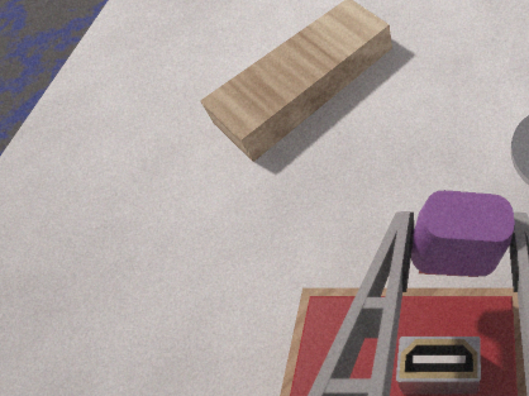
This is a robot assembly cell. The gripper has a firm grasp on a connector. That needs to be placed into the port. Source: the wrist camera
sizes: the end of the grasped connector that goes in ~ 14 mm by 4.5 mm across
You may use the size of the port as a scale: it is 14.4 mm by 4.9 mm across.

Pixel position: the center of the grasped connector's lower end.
[448, 265]
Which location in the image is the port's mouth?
[439, 358]
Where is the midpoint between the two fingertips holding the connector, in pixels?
[461, 221]
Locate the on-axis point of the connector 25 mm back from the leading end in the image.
[467, 221]
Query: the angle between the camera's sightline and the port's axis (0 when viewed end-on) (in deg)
11 degrees
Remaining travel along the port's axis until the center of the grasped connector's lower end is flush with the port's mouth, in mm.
Unclear from nearly end-on: about 0 to 15 mm. A side view would help.
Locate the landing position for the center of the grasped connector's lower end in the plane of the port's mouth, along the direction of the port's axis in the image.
[448, 269]
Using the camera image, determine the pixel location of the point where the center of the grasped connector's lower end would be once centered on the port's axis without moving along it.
[439, 355]
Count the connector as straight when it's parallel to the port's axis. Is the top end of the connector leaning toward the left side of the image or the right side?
Right side
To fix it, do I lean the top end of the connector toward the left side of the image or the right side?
Left side
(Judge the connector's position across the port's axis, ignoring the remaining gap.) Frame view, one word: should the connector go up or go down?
down
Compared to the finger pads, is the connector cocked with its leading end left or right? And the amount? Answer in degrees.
Left, 9 degrees
